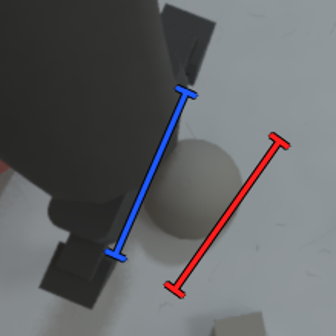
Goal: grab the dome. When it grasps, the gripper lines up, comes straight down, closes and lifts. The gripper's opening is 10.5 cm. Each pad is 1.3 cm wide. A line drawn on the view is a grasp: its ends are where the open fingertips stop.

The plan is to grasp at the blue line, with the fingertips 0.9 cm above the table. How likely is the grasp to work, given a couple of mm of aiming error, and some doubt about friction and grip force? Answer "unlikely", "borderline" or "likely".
unlikely
